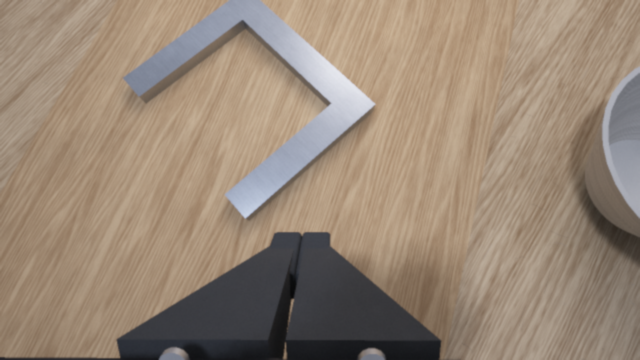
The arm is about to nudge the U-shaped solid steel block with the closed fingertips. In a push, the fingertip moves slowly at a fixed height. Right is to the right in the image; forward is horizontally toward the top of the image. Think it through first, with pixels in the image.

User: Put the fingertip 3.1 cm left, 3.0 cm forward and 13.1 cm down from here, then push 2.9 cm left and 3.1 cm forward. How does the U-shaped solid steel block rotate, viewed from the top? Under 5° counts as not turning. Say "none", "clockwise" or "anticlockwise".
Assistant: Center of mass: (262, 82)
Path: (275, 222) to (239, 183)
Looking along the push, its line passes 7.1 cm left of the center of mass.
Pushing on the left turns it clockwise.
Answer: clockwise
